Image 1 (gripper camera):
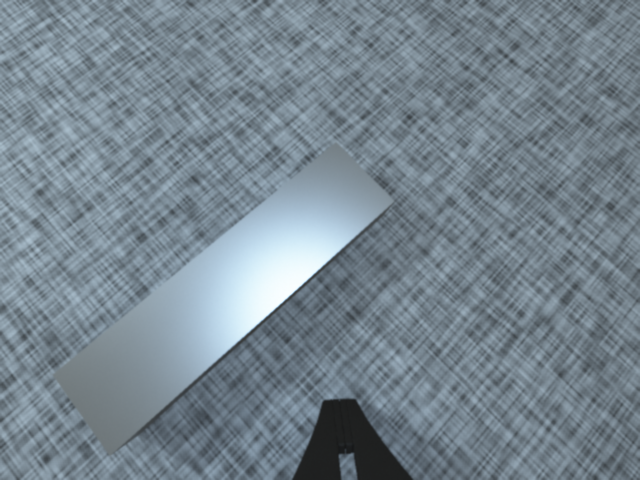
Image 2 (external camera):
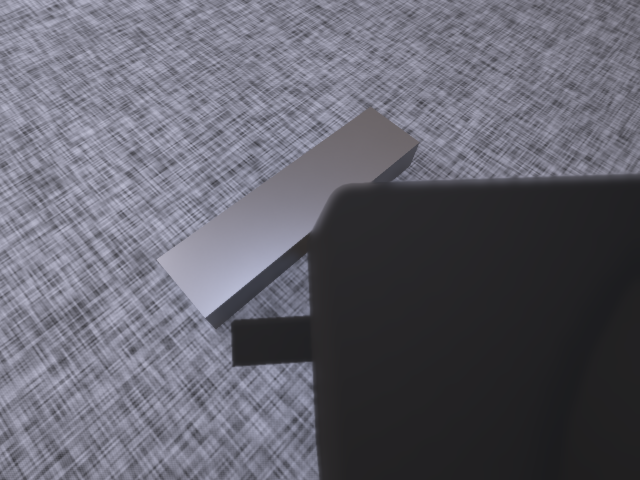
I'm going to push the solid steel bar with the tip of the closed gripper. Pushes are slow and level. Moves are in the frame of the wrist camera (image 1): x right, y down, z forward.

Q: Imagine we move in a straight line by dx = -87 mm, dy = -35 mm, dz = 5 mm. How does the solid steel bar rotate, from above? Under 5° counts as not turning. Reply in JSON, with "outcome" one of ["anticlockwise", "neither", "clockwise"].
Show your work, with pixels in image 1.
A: The push goes from (339, 402) to (127, 311).
In image 1, it goes mostly left.
The center of mass is at (240, 284).
The push's line passes below the center of mass.
Pushing left, below the center of mass, turns it clockwise.
Answer: {"outcome": "clockwise"}
